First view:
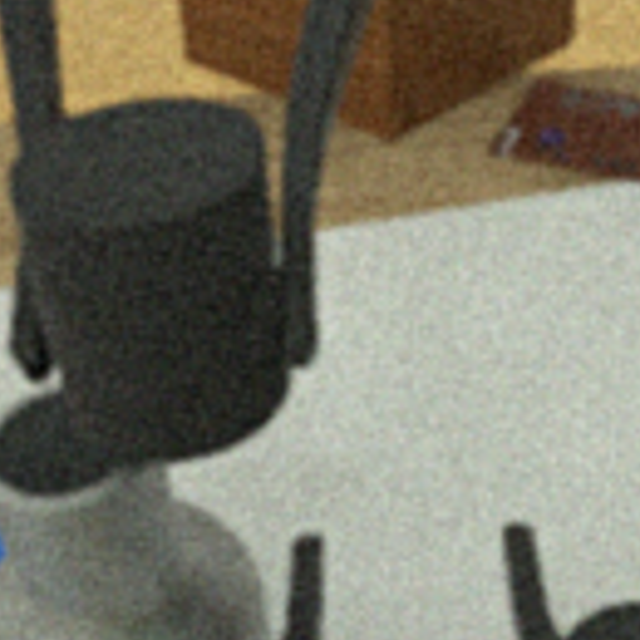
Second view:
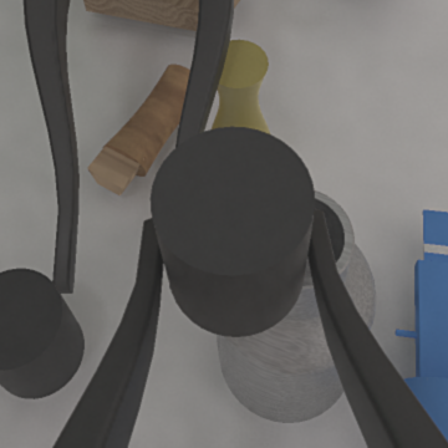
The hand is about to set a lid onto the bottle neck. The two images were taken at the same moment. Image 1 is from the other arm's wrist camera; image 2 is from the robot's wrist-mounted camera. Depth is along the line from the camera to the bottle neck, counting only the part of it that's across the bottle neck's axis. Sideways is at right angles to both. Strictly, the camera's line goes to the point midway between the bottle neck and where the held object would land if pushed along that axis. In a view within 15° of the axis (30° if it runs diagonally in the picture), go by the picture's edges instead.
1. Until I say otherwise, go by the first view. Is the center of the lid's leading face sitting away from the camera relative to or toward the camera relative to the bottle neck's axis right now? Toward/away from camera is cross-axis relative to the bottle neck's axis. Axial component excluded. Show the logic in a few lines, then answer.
The first view: lower end at (179, 385), bottle neck at (62, 440)
The second view: lower end at (236, 268), bottle neck at (300, 235)
Let g be the gap along the axis, d the offset away from the first view's camera, and s the offset to the right in the first view
s ≈ 14.5 mm
In the first view it looks 1.9 mm out along the axis: 0.75 g + 0.66 d - 0.05 s = 1.9
In the second view it looks -7.9 mm out along the axis: 0.42 g - 0.78 d - 0.46 s = -7.9
Solving: g = 1.4 mm, d = 2.3 mm
Answer: away

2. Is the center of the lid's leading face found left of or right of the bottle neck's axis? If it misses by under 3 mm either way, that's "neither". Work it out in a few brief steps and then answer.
Lower end at (179, 385), bottle neck at (62, 440)
Gap along the axis ≈ 1.4 mm
Pushed straight on, it lands at (181, 394)
Its miss has a component of 126.4 px right
Scale that way ≈ 8.72 px/mm
Offset = 126.4 / 8.72 = 14.5 mm
Answer: right
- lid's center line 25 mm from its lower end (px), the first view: (142, 197)
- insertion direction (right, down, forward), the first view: [0.02, 0.79, 0.62]
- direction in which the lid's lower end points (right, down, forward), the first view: [0.02, 0.79, 0.62]
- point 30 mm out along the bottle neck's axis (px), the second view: (309, 158)
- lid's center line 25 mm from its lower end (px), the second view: (233, 209)
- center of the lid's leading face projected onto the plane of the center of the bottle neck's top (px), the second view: (236, 271)
